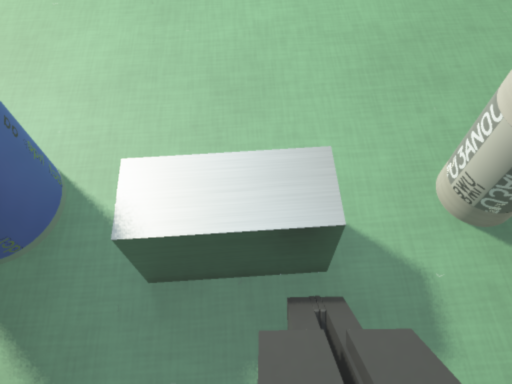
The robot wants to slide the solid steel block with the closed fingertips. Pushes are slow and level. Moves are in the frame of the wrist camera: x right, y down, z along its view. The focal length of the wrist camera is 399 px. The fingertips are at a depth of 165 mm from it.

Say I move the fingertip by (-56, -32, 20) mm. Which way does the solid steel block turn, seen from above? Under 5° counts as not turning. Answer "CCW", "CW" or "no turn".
CW

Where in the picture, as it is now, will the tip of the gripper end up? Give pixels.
(188, 240)

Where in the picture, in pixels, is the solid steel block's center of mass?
(232, 220)

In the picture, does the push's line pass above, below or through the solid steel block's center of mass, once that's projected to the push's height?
Below it
